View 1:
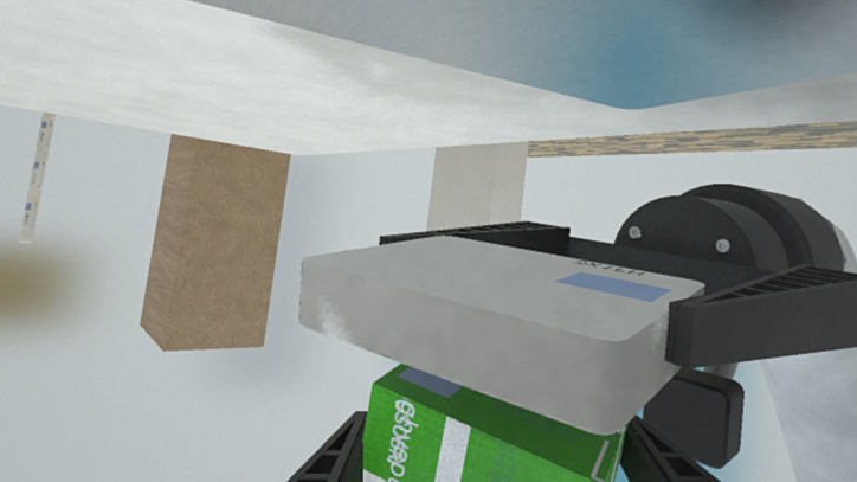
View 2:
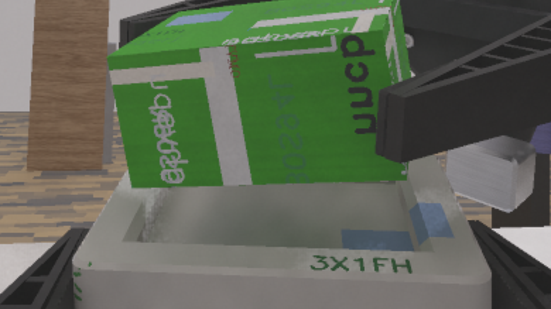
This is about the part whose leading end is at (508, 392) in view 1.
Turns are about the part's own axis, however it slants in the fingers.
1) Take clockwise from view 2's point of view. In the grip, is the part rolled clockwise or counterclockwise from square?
counterclockwise
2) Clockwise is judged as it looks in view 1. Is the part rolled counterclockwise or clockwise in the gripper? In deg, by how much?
25° clockwise
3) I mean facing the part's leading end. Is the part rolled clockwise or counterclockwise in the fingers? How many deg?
25° clockwise
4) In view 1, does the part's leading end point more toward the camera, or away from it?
toward
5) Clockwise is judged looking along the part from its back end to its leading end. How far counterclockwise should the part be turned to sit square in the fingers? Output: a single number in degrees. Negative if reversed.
-25
